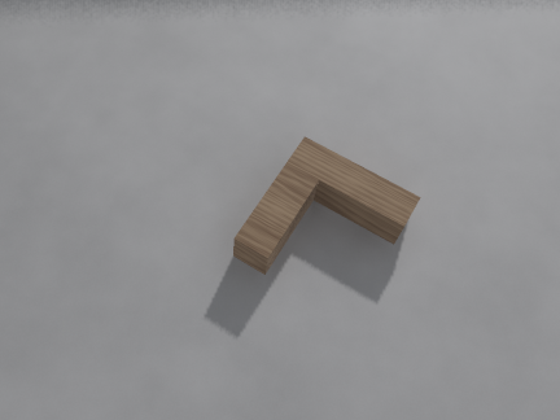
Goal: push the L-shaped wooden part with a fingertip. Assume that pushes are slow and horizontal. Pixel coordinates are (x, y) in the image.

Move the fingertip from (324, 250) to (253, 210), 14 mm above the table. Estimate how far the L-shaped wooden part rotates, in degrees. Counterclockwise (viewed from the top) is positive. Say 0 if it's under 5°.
-33
